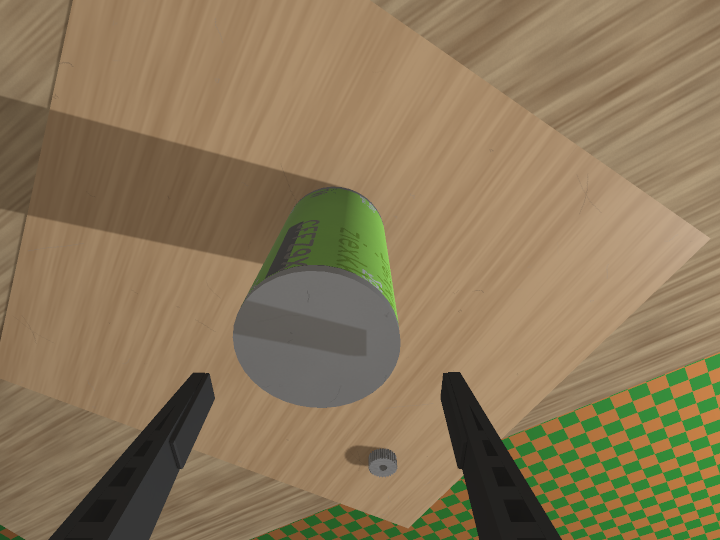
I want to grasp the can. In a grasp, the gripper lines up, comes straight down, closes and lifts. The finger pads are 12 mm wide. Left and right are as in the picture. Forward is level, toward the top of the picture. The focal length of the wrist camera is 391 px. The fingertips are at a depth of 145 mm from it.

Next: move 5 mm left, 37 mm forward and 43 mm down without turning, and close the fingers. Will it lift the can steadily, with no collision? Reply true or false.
false

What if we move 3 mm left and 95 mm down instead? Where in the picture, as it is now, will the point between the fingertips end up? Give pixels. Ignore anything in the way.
[333, 272]

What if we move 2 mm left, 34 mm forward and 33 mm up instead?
[305, 372]
